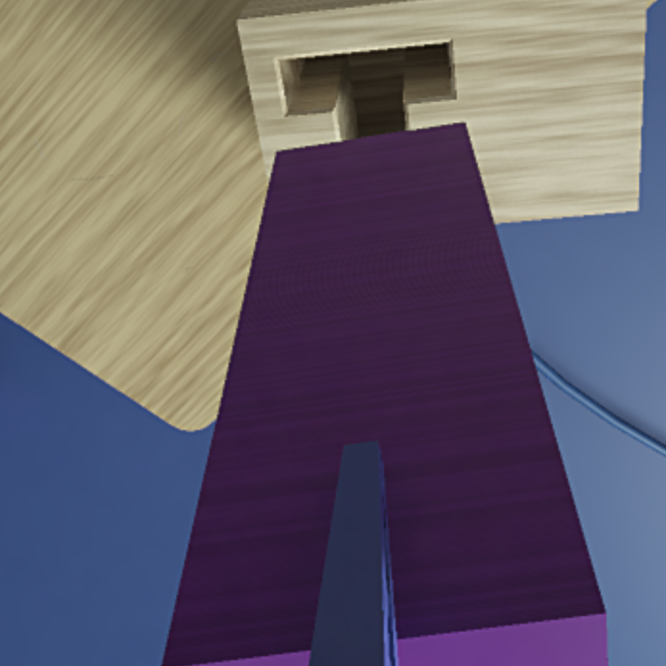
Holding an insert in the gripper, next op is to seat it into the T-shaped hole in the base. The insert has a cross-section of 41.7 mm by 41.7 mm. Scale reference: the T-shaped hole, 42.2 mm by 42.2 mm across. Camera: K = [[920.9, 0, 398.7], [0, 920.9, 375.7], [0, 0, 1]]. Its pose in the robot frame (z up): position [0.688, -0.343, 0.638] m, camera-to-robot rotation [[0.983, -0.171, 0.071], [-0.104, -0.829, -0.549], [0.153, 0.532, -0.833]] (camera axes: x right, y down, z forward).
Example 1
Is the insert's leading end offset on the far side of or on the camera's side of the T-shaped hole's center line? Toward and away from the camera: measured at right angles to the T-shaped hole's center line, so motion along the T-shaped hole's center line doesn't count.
far side
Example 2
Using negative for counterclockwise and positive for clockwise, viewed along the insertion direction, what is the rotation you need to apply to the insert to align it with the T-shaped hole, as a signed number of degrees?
+2°
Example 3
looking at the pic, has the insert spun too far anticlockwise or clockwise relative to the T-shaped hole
anticlockwise
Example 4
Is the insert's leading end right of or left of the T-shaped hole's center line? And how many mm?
4.6 mm right
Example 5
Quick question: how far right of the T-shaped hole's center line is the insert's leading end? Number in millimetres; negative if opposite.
4.6
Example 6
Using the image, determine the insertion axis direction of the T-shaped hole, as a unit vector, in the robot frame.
[0.17, 0.00, -0.99]
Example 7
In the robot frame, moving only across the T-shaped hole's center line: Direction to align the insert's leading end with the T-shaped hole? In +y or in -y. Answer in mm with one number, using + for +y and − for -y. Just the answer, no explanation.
8.7
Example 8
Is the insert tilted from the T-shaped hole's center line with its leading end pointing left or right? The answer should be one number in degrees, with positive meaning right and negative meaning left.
-3
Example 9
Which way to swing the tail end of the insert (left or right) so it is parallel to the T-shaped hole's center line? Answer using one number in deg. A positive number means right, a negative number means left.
-3
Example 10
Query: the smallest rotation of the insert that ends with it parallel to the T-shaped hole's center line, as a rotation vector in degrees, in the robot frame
[0, -3, 0]
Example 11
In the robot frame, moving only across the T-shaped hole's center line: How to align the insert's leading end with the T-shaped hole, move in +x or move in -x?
-x
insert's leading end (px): [385, 223]
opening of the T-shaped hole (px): [373, 135]
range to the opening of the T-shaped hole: 24.5 cm
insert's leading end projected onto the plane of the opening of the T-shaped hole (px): [388, 167]
